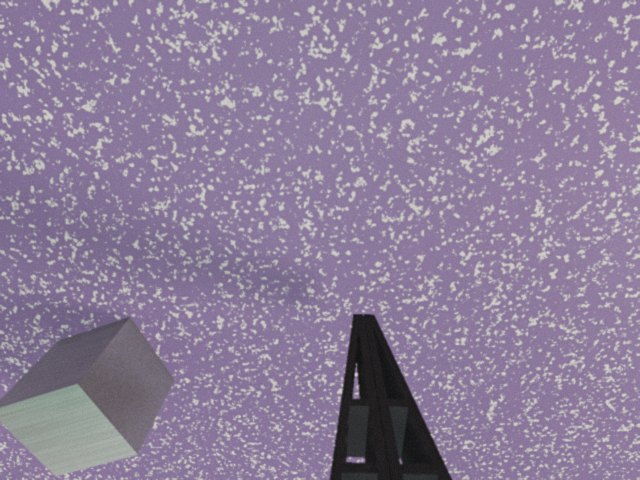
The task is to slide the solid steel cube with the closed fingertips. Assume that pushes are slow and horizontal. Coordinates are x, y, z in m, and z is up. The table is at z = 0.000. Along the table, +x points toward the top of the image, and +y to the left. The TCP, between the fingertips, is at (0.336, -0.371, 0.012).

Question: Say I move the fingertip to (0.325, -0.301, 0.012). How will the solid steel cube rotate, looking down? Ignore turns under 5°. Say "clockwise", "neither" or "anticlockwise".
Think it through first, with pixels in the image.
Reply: The push goes from (362, 330) to (106, 361).
In the image, it goes mostly left.
The center of mass is at (94, 393).
The push's line passes above the center of mass.
Pushing left, above the center of mass, turns it counterclockwise.
Answer: anticlockwise
